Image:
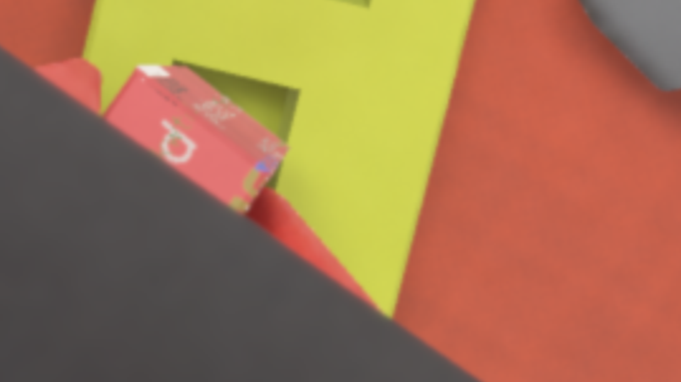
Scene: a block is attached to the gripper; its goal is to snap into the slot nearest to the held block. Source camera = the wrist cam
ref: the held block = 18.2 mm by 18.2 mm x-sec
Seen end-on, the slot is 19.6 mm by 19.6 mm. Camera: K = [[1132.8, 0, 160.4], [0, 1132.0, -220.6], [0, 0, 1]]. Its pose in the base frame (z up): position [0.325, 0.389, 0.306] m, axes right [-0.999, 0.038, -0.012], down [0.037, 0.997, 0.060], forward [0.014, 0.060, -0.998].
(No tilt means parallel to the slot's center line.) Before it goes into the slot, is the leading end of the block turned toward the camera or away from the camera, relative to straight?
away
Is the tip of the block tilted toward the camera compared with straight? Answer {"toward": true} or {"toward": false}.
{"toward": false}
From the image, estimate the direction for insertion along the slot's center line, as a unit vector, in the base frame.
[0.00, 0.00, -1.00]
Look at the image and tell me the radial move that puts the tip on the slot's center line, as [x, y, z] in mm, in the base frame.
[-3.4, 0.8, 0.0]
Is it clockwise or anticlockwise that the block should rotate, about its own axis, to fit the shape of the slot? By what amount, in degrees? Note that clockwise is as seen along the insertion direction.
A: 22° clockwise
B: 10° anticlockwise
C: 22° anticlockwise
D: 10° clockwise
C
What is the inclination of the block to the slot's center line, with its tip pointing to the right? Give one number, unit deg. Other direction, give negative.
7
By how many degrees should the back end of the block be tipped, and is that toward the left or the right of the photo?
7°, toward the right.
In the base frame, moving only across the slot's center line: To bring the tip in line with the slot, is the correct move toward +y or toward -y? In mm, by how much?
+y, 0.8 mm
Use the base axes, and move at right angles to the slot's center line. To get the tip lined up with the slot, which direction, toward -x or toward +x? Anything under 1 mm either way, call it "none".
-x
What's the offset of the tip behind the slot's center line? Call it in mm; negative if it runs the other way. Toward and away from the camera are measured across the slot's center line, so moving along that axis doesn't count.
-0.9
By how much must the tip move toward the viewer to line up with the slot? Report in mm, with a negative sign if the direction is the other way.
-0.9
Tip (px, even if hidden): [200, 160]
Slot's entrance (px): [221, 136]
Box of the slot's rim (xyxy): [142, 59, 301, 214]
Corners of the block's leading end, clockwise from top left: [187, 74], [283, 148], [213, 249], [118, 171]
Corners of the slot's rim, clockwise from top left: [172, 59], [301, 89], [269, 214], [142, 183]
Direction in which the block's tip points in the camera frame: [0.16, 0.24, 0.96]
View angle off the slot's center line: 21°
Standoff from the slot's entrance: 10.4 mm
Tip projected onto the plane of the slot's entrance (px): [198, 132]
